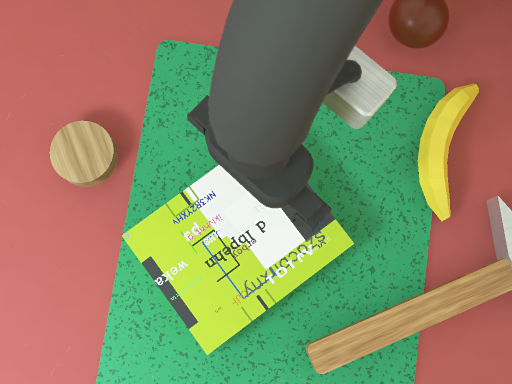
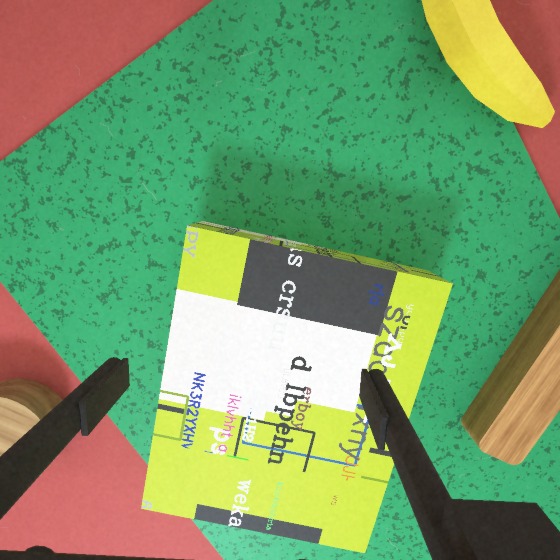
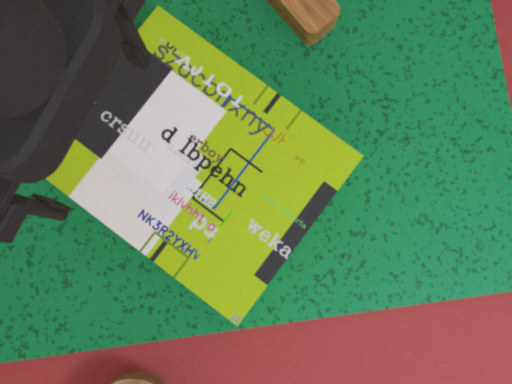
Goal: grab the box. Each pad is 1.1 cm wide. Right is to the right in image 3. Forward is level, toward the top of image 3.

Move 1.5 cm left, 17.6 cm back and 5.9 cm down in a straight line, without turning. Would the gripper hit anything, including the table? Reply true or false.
false
